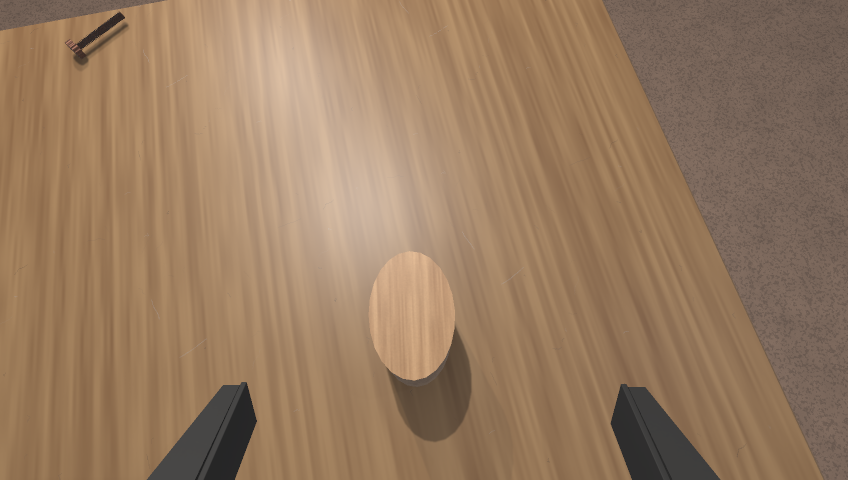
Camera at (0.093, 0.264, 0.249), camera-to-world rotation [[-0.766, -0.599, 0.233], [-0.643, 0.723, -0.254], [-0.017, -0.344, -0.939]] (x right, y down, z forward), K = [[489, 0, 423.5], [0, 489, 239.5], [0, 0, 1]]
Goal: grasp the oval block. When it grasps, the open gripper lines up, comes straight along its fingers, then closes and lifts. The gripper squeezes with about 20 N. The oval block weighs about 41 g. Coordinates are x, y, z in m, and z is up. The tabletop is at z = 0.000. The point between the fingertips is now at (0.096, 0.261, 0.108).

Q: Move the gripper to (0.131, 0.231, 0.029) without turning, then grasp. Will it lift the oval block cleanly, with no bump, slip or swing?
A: Yes

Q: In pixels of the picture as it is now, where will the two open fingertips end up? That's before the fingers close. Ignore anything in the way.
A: (308, 302) and (524, 303)

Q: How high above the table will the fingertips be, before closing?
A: 0.029 m

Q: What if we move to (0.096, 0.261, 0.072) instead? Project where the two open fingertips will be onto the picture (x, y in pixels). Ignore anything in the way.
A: (288, 405) and (578, 406)

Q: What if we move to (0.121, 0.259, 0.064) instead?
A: (252, 354) and (518, 355)
